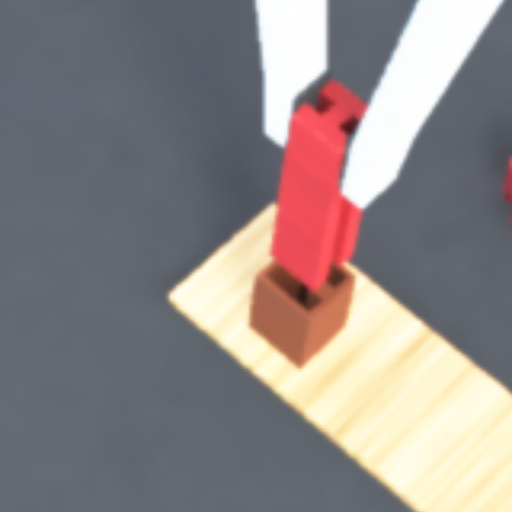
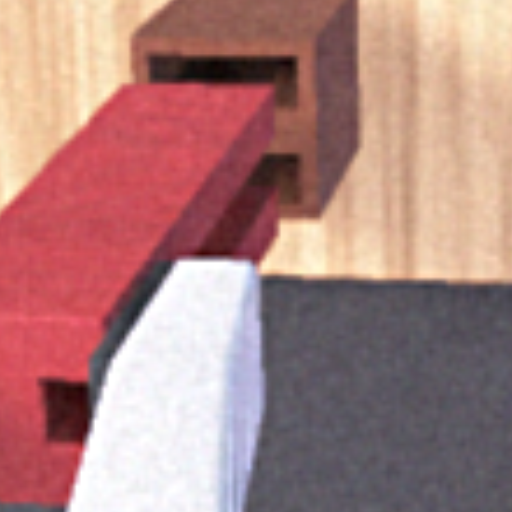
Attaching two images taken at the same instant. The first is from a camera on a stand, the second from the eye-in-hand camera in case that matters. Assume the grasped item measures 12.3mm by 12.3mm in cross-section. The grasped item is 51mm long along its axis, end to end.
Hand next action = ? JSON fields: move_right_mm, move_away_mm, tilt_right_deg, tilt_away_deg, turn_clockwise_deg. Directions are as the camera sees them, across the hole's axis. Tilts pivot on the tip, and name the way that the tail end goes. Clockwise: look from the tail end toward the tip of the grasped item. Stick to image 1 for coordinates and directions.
{"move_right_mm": -0.1, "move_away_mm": 0.1, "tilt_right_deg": 0, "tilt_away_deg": 0, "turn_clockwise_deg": 0}

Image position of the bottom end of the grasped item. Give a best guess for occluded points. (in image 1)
(310, 255)

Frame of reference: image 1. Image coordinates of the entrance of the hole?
(306, 275)

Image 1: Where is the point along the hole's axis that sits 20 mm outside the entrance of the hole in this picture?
(315, 225)

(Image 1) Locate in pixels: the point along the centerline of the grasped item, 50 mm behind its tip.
(336, 118)

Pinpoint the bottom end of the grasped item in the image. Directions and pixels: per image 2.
(201, 158)

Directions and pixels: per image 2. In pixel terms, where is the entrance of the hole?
(224, 129)

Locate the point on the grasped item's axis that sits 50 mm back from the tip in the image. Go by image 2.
(17, 402)

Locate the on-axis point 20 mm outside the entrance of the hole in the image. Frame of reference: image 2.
(167, 205)

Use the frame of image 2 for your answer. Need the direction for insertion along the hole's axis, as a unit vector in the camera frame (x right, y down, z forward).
[0.05, -0.31, 0.95]

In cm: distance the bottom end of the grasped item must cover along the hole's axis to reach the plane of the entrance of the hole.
0.81 cm

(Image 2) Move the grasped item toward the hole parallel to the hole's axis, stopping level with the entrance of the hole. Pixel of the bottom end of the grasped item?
(223, 129)

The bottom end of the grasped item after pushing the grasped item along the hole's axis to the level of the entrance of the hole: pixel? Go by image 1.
(306, 276)
